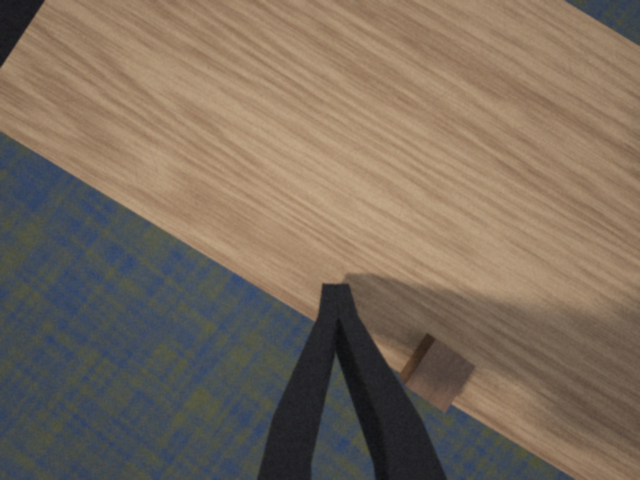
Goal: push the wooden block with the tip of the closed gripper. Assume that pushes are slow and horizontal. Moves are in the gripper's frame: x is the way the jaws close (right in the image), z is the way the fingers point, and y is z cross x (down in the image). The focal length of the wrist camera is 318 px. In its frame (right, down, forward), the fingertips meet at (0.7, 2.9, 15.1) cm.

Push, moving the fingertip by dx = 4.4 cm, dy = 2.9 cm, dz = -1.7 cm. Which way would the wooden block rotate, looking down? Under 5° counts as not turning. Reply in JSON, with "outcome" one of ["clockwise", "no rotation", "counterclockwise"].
{"outcome": "counterclockwise"}

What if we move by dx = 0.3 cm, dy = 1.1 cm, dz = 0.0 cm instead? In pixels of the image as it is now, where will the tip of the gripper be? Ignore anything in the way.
(339, 320)
